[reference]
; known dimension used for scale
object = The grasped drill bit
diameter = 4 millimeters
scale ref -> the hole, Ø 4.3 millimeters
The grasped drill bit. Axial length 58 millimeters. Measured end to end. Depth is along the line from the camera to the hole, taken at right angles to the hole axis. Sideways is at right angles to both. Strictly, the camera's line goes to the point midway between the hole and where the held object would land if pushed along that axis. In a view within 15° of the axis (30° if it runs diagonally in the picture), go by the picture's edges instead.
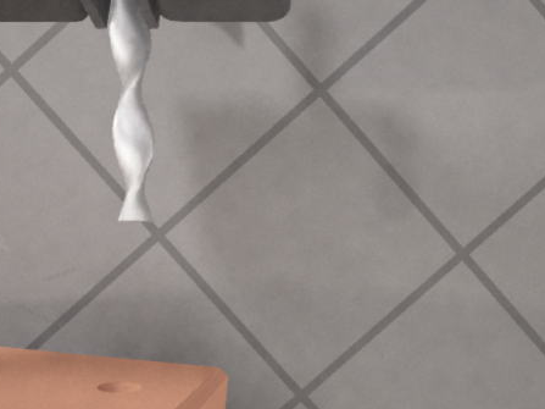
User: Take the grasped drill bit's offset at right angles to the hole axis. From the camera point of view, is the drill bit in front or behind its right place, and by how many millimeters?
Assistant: Behind, 1.2 mm
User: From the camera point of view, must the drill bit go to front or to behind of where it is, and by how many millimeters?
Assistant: To front, 1.2 mm
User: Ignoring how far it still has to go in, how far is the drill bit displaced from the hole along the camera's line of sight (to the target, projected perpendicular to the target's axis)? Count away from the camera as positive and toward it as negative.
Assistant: +1.2 mm
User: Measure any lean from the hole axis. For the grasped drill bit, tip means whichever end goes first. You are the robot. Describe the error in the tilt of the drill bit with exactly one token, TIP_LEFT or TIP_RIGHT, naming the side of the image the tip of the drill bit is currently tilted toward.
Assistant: TIP_RIGHT
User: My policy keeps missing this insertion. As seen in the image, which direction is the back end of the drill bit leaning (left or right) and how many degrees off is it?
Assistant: Left, 6 degrees
